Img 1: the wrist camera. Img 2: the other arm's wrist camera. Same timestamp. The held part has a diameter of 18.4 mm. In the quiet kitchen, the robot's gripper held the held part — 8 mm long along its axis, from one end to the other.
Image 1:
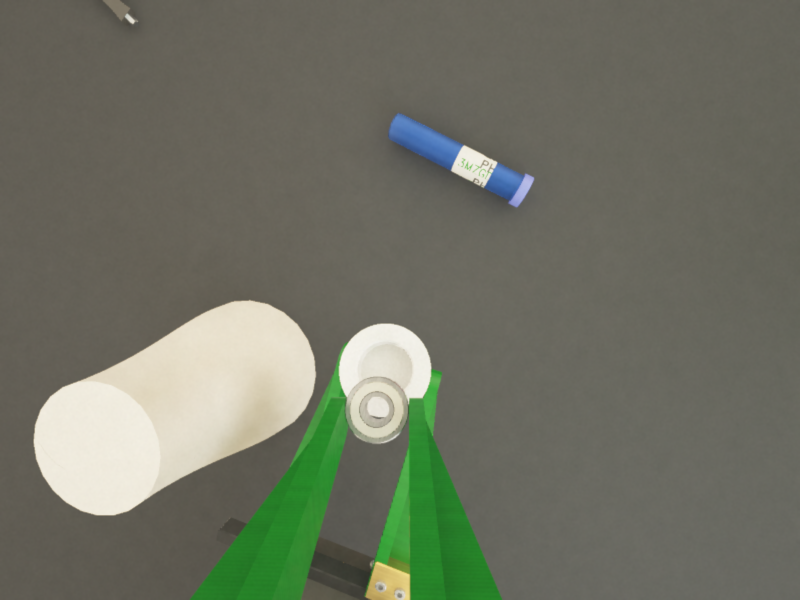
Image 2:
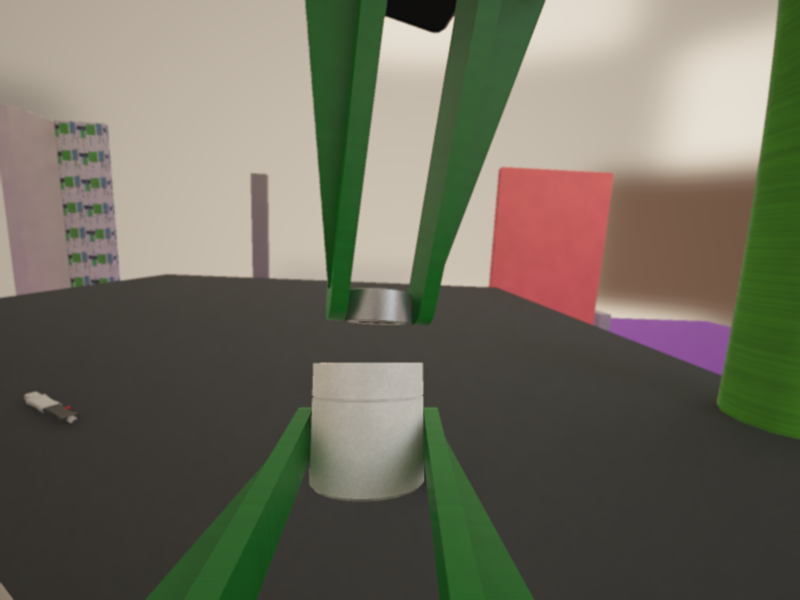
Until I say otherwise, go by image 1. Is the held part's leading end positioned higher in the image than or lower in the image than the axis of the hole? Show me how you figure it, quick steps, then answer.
Leading end at (378, 407), hole at (384, 369)
Gap along the axis ≈ 10.6 mm
Pushed straight in, it lands at (382, 405)
Its miss has a component of 36.6 px down in the image
Scale that way ≈ 3.04 px/mm
Offset = 36.6 / 3.04 = 12.0 mm
Answer: lower

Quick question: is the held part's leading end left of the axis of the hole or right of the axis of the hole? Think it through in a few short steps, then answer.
Leading end at (378, 407), hole at (384, 369)
Gap along the axis ≈ 10.6 mm
Pushed straight in, it lands at (382, 405)
Its miss has a component of 2.1 px left
Scale that way ≈ 2.94 px/mm
Offset = 2.1 / 2.94 = 0.7 mm
Answer: left

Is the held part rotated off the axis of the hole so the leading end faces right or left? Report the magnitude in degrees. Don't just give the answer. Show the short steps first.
Leading end at (378, 407)
10 mm back along its center line: (376, 410)
If it were straight, that would be at (374, 408)
The difference has a component of 1.1 px right
At about 3.58 px/mm, that's 1.1 / 3.58 = 0.3 mm
Its tail end leans asin(0.3 / 10) = 2° that way, so its leading end points left
Answer: left, 2 degrees

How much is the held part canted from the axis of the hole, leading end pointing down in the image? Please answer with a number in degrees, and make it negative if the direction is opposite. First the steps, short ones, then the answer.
Leading end at (378, 407)
10 mm back along its center line: (376, 410)
If it were straight, that would be at (374, 408)
The difference has a component of 1.7 px down in the image
At about 3.76 px/mm, that's 1.7 / 3.76 = 0.5 mm
Its tail end leans asin(0.5 / 10) = 3° that way, so its leading end points up in the image
Answer: -3

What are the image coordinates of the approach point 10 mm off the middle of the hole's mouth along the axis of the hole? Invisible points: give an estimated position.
(381, 367)

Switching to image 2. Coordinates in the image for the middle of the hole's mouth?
(368, 363)

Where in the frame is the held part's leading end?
(376, 322)

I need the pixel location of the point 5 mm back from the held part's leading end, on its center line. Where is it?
(377, 303)

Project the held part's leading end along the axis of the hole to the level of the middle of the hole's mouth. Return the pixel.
(376, 363)
